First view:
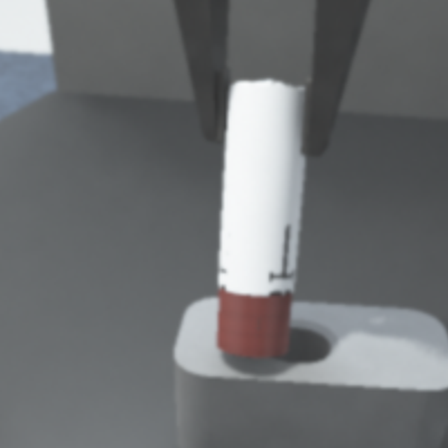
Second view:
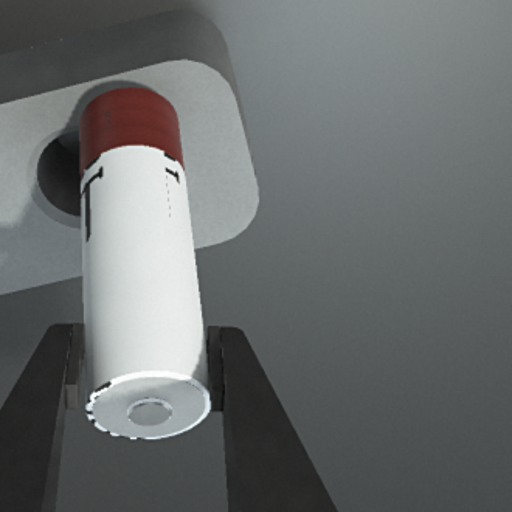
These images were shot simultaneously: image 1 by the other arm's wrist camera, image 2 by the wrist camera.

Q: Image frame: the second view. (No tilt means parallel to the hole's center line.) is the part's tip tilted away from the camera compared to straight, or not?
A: no
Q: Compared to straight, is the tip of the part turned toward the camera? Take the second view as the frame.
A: Yes
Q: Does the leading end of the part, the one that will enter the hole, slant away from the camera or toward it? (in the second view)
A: toward
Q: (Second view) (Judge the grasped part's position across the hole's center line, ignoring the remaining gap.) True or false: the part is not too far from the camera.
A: True
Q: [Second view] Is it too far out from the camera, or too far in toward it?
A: Too far in toward the camera, 15.7 mm.
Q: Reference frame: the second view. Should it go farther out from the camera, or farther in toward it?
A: Farther out from the camera, 15.7 mm.
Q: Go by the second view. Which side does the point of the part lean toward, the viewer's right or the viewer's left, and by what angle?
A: The viewer's left, 7°
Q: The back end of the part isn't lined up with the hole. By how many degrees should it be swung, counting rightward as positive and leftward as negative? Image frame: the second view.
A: -7°
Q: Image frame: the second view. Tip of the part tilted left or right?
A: Left
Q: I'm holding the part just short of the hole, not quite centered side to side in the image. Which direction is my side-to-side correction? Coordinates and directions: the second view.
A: Leftward.
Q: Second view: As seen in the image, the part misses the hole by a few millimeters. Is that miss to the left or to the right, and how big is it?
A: To the right, 8.1 mm
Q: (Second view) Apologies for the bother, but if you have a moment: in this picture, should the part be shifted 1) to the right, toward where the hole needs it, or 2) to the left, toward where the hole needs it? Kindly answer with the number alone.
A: 2
